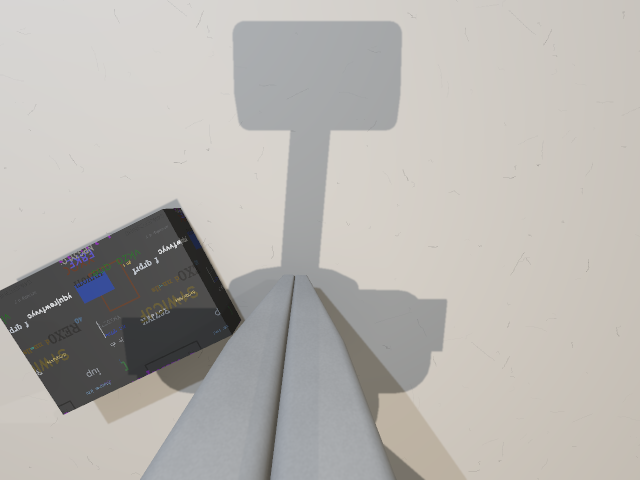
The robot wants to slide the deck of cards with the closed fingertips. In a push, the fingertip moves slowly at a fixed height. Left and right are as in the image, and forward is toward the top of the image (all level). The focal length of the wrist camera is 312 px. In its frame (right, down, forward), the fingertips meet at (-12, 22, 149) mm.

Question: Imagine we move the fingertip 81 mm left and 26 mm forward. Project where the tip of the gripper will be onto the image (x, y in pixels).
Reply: (120, 232)

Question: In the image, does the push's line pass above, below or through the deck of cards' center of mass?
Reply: Above it

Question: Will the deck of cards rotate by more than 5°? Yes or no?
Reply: Yes

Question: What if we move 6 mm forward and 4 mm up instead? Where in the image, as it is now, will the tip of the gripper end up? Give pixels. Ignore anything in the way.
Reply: (294, 276)

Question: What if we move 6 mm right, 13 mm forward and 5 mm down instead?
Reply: (308, 256)
